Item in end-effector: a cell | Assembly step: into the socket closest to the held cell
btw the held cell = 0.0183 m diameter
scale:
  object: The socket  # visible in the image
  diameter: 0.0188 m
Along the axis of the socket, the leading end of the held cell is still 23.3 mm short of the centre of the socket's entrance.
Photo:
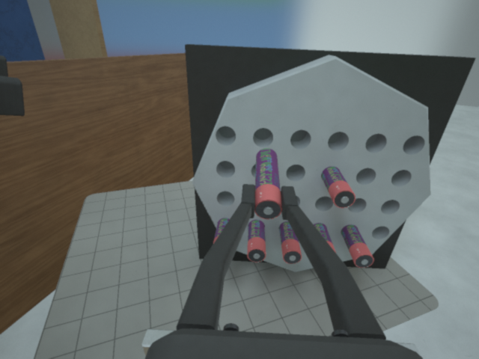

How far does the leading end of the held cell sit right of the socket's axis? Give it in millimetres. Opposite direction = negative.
+2
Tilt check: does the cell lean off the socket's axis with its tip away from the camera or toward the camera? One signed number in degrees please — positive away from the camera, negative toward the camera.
-8.3
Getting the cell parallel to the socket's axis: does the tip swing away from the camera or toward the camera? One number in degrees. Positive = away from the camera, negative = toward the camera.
+8.3
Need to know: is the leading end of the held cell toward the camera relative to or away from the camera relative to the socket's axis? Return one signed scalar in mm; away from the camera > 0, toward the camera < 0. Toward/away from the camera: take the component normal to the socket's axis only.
+9
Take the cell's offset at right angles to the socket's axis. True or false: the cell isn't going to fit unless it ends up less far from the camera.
True
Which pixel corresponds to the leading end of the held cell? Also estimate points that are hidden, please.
(266, 157)
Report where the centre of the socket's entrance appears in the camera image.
(263, 137)
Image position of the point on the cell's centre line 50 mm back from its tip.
(267, 195)
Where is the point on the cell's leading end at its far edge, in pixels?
(267, 166)
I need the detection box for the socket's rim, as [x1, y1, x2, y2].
[253, 128, 273, 147]
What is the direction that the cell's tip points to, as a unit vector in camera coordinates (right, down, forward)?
[0.05, -0.60, 0.79]
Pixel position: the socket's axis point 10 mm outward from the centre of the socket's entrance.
(263, 141)
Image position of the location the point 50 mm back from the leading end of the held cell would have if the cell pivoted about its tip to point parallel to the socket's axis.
(269, 186)
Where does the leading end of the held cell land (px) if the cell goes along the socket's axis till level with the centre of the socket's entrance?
(265, 147)
